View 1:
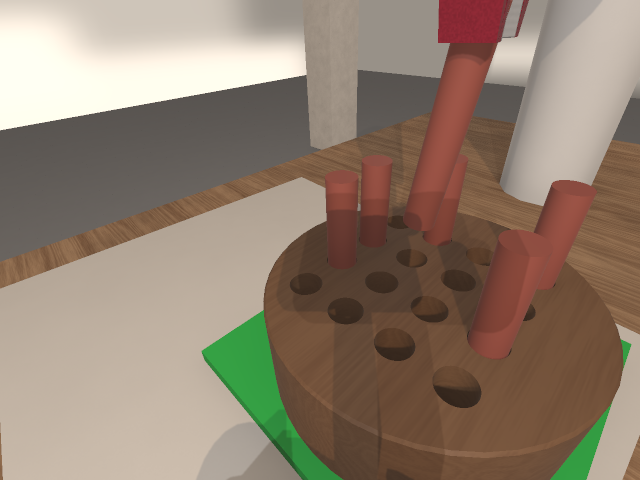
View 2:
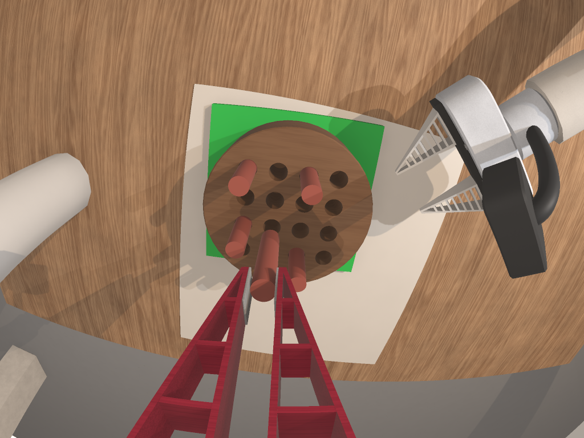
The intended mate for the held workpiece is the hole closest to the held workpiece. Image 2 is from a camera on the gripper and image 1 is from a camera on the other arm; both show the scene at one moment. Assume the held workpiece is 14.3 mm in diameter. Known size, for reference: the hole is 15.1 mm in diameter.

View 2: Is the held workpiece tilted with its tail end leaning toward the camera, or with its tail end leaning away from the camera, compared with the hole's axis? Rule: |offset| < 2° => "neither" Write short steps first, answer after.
If it were straight, the held workpiece would be seen about 28° from end-on
It's seen about 20° from end-on
Its tail end leans 28 - 20 = 8° toward the camera, so its tip points away from the camera
Final answer: toward

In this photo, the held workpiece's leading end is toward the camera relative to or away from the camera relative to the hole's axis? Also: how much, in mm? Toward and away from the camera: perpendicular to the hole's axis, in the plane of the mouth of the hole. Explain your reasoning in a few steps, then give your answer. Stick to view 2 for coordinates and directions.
View 2: tip at (270, 238), hole at (271, 227)
View 1: tip at (418, 221), hole at (411, 258)
Let g be the gap along the axis, d the offset away from view 2's camera, and s the offset to the right in view 2
s ≈ 0.1 mm
In view 2 it looks 8.7 mm out along the axis: 0.44 g + 0.9 d = 8.7
In view 1 it looks 17.1 mm out along the axis: 0.8 g + 0.29 d - 0.52 s = 17.1
Solving: g = 21.8 mm, d = -1.0 mm
Final answer: toward, 1.0 mm
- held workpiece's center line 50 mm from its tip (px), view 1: (452, 112)
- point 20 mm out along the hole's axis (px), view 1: (416, 223)
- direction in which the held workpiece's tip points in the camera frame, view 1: [-0.06, 0.76, 0.64]
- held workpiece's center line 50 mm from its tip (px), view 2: (266, 264)
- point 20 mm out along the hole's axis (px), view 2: (270, 238)
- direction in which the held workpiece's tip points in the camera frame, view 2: [-0.02, -0.28, 0.96]
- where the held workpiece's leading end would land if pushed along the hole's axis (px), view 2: (272, 226)
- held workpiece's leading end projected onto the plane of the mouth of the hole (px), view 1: (413, 258)
